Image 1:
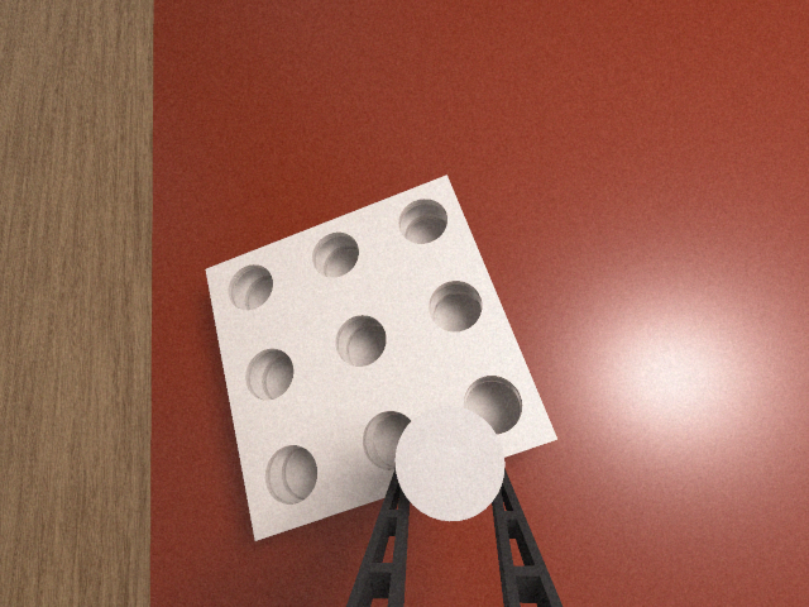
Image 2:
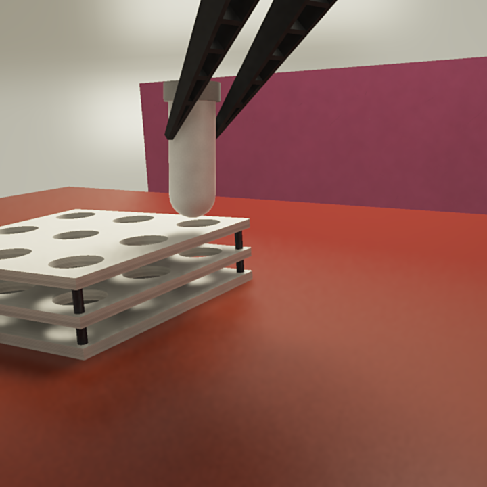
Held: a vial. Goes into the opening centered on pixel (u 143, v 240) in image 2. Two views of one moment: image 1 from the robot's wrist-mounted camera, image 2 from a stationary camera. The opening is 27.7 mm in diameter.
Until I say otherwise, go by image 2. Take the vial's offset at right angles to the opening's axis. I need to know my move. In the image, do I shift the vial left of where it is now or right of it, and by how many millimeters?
Left of it, 29 mm

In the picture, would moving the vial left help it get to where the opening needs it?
Yes

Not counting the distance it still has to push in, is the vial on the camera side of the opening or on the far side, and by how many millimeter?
On the far side, 10 mm.

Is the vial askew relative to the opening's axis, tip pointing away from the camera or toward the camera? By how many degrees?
toward, 3.4°

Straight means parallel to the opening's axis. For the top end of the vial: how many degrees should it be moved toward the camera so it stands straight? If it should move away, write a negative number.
+3.4°

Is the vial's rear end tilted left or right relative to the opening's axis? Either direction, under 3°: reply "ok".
right

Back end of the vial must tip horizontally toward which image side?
Left
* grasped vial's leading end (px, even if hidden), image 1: [449, 456]
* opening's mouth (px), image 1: [390, 439]
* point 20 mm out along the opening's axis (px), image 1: [380, 439]
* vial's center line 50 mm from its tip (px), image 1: [449, 459]
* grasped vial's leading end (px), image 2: [192, 217]
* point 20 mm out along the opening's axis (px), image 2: [140, 205]
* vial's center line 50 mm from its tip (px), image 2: [192, 129]
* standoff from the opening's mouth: 0.009 m
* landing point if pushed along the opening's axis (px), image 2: [193, 232]
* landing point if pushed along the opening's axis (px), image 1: [450, 455]

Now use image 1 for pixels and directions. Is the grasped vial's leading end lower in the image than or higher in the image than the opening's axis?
lower

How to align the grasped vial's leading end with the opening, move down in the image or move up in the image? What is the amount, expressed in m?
up, 0.007 m

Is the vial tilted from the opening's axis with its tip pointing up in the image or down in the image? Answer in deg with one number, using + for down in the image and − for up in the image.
0.7
